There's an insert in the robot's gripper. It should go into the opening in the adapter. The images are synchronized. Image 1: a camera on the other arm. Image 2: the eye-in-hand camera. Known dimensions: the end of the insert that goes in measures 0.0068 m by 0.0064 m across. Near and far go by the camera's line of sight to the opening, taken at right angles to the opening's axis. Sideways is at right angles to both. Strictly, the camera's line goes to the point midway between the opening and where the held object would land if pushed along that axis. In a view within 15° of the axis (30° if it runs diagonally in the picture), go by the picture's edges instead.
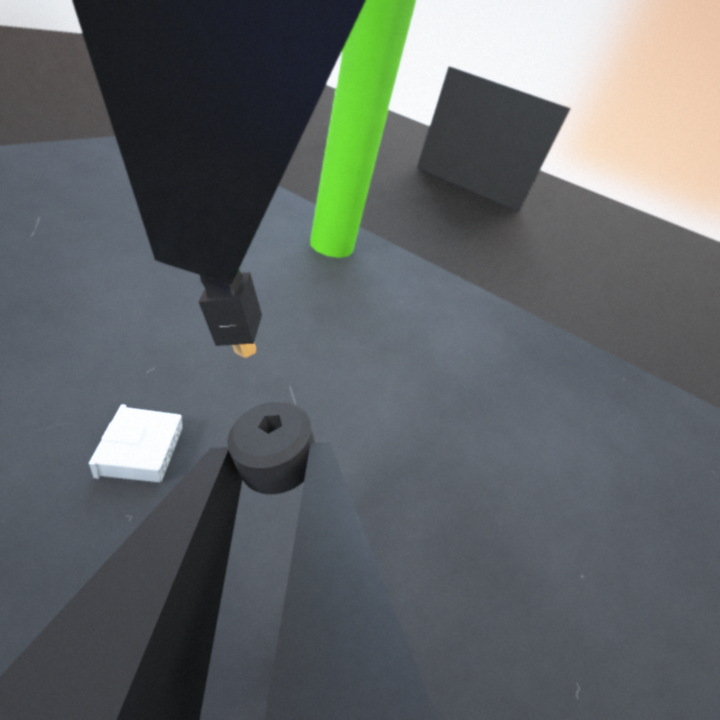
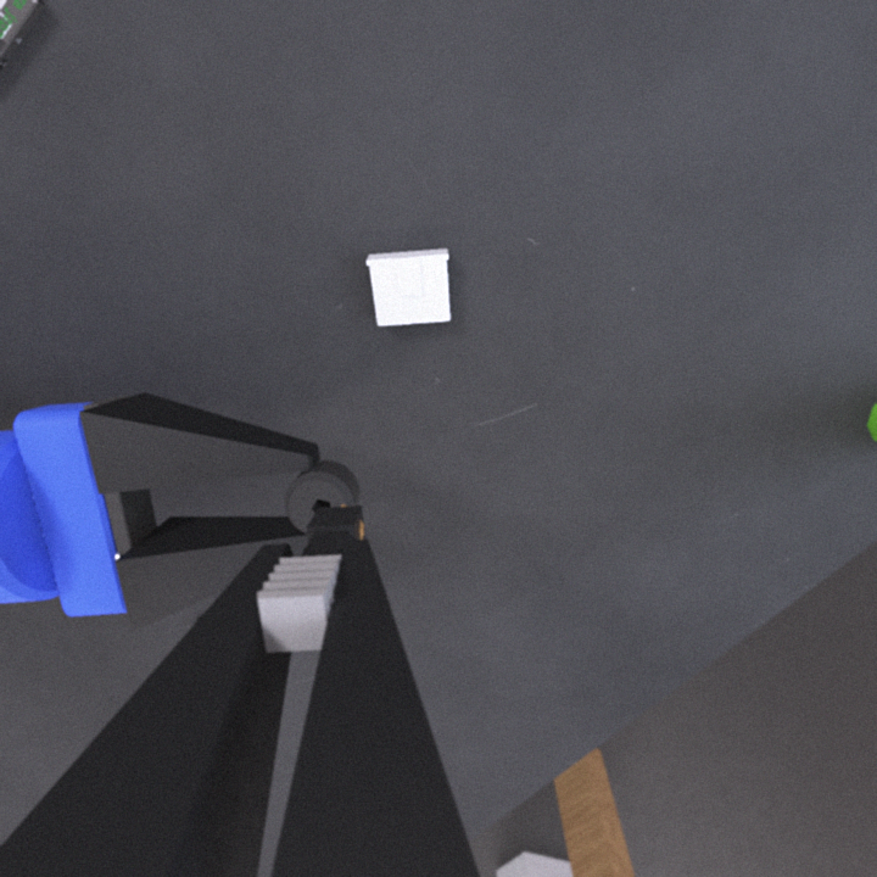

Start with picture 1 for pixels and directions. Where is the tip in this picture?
(247, 351)
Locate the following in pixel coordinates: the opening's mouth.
(270, 423)
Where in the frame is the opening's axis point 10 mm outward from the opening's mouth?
(263, 402)
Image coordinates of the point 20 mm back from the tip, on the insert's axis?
(229, 297)
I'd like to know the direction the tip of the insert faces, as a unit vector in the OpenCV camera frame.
[0.07, 0.75, 0.66]
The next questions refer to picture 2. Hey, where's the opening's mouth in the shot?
(322, 508)
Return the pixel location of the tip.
(346, 512)
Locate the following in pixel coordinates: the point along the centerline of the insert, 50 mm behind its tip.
(309, 592)
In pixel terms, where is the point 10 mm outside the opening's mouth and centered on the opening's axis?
(315, 519)
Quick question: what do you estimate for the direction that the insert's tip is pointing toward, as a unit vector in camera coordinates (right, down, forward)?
[0.01, -0.25, 0.97]
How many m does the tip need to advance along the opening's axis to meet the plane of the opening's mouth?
0.0189 m
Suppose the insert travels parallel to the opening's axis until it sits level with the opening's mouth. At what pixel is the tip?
(356, 492)
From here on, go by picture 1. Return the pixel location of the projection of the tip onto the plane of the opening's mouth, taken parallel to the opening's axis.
(260, 393)
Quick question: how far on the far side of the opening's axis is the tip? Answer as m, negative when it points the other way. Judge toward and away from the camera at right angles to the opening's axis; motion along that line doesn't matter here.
+0.0145
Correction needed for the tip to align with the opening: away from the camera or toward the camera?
Toward
